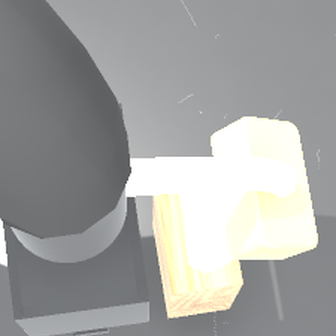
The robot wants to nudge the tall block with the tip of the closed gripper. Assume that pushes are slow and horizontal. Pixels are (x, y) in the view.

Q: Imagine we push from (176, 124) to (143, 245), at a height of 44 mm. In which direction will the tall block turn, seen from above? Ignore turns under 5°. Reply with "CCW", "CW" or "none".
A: CCW
